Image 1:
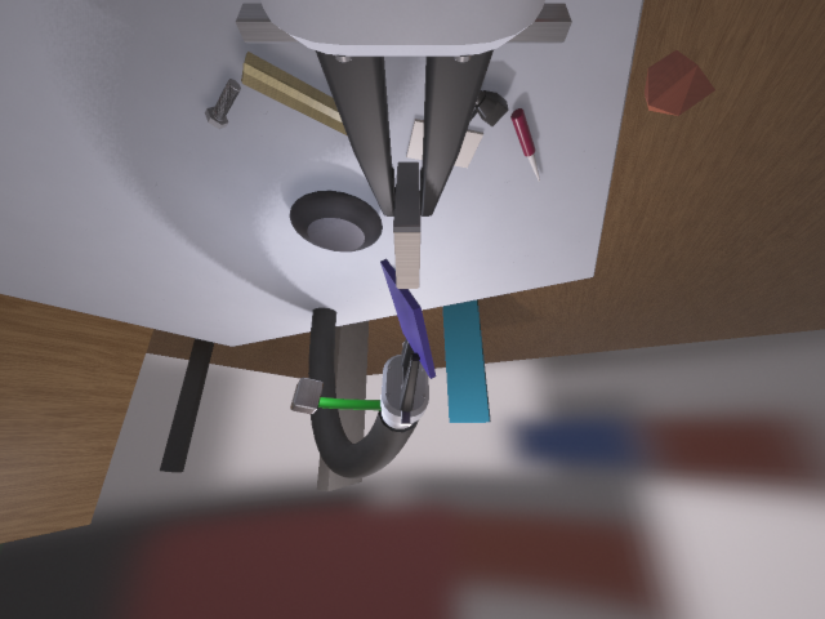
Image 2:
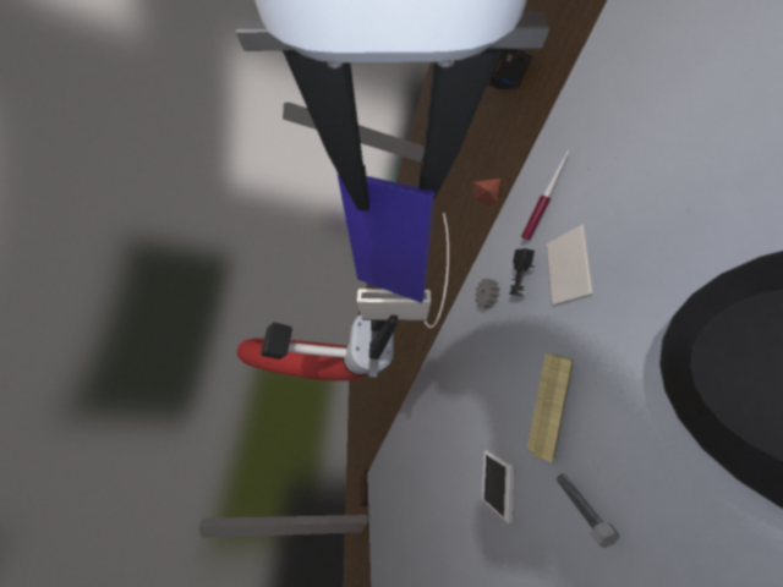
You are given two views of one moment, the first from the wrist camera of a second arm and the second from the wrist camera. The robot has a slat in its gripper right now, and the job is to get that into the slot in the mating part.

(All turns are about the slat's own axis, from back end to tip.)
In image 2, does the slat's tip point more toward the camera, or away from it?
Away
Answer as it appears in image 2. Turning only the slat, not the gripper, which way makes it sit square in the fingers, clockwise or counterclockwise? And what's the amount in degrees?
25.9 degrees counterclockwise
